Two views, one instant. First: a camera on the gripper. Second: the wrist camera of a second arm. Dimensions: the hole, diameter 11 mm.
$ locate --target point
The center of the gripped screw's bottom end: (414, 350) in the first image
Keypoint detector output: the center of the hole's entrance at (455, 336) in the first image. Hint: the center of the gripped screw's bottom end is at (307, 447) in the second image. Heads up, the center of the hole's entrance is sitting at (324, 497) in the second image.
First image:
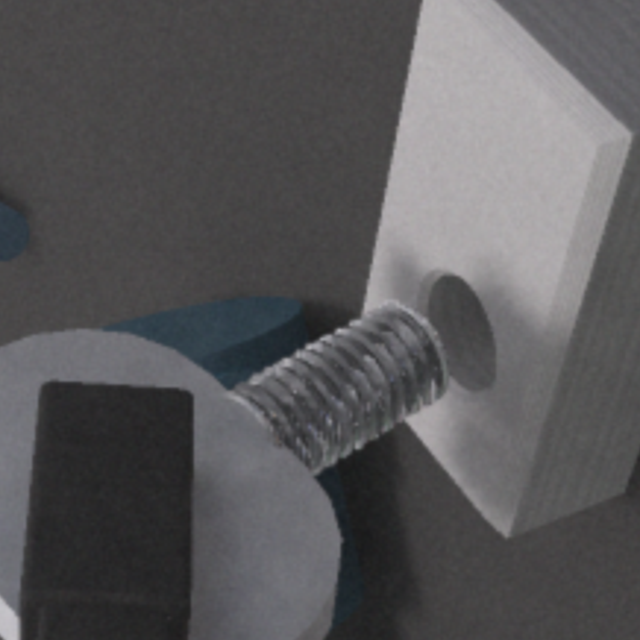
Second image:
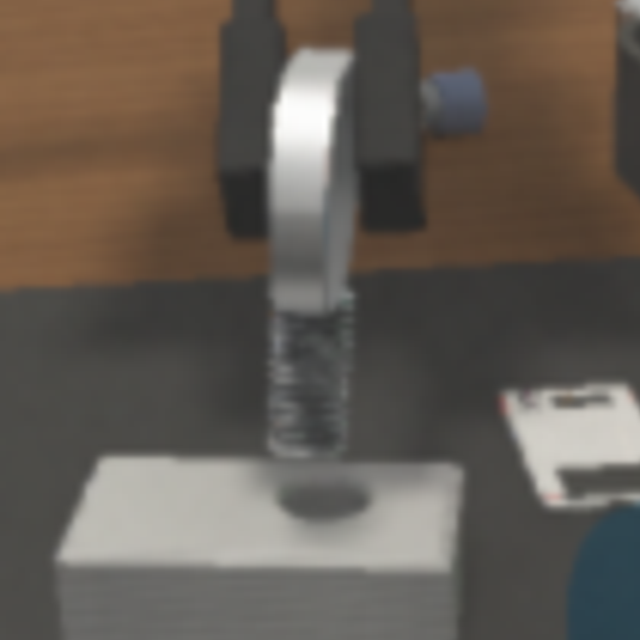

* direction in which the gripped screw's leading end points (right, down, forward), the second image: [-0.07, 0.90, 0.43]

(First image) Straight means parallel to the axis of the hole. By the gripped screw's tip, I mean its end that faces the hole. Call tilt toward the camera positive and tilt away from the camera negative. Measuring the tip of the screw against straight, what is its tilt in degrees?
-3°
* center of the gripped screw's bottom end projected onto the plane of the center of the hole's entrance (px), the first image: (470, 330)
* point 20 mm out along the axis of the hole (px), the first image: (263, 402)

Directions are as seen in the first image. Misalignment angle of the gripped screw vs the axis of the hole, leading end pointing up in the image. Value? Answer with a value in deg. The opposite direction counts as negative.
9
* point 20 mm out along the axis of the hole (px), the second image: (317, 342)
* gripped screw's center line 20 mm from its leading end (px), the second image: (313, 281)
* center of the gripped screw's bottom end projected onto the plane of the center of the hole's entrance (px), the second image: (309, 491)

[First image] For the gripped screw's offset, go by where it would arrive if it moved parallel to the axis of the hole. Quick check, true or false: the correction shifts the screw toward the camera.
False

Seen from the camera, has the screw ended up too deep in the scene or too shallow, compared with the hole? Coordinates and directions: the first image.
Too shallow

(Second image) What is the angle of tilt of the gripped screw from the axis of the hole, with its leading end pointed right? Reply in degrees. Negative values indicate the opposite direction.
-5

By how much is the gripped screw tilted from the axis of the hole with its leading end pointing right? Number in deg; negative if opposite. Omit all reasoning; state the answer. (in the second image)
-5
